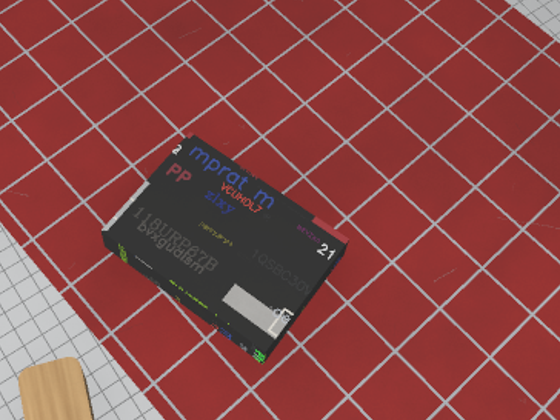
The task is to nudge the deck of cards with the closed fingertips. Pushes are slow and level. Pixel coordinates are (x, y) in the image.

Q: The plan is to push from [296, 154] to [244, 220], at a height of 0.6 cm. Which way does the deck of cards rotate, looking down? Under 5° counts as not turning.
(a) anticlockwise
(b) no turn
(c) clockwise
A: b
